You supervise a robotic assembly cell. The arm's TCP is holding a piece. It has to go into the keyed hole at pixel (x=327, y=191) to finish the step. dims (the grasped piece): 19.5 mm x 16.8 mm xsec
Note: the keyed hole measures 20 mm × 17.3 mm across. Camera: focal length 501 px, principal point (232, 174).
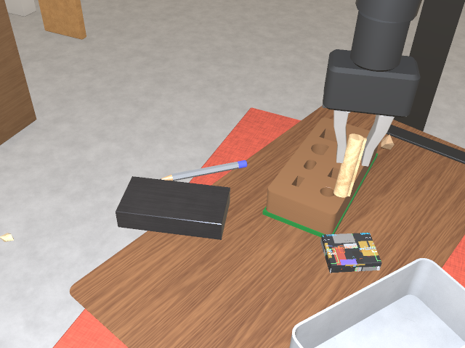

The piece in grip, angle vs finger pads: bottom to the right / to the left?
left

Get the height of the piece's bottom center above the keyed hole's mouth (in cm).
0.20 cm

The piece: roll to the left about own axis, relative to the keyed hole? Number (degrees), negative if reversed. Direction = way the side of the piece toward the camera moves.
-19

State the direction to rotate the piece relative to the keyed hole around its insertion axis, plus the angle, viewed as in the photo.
clockwise, 19°

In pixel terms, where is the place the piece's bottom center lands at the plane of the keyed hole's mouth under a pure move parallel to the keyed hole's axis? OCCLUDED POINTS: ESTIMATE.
(340, 194)

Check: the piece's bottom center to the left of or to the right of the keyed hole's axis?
right

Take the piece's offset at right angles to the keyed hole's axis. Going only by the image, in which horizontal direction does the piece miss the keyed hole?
Rightward

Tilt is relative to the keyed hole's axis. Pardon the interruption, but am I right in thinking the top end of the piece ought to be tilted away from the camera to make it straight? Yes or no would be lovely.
No

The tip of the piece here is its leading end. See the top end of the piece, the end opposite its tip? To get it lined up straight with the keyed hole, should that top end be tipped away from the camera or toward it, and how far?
Toward the camera, 12 degrees.

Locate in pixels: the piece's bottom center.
(340, 193)

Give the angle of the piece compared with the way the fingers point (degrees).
12°

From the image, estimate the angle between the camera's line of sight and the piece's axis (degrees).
62°

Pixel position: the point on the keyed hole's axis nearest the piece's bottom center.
(327, 190)

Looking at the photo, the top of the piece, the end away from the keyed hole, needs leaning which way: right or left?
left

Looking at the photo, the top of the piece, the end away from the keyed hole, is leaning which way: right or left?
right
